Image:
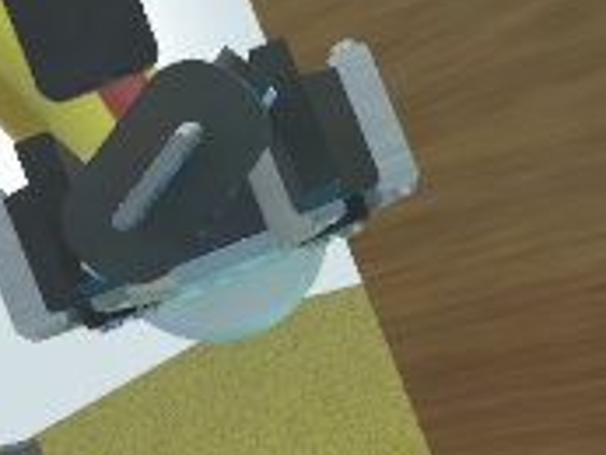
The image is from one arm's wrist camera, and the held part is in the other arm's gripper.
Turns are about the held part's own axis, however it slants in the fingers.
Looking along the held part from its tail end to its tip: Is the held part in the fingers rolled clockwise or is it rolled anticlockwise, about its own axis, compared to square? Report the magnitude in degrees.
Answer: Clockwise, 31 deg
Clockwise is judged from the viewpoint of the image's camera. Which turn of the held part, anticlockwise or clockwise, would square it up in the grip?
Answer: Clockwise
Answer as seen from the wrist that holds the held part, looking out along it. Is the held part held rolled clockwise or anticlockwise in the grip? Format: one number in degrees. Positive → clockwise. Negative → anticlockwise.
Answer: 31
